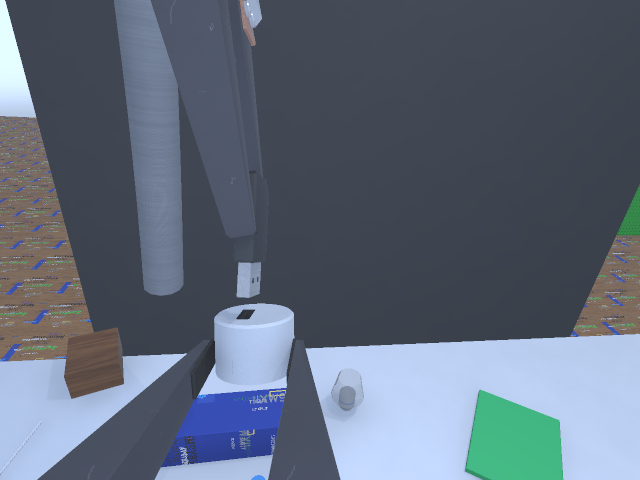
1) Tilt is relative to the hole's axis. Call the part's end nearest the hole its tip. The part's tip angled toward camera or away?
toward
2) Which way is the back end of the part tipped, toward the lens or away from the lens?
Away from the lens
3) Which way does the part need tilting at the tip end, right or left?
Right
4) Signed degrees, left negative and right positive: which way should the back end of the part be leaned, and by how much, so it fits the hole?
-4.2°
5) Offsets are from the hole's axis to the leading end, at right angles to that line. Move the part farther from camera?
Yes
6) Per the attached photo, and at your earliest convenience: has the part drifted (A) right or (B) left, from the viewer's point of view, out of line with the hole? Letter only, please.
A
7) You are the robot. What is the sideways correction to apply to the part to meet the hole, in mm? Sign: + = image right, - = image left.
-1.0 mm
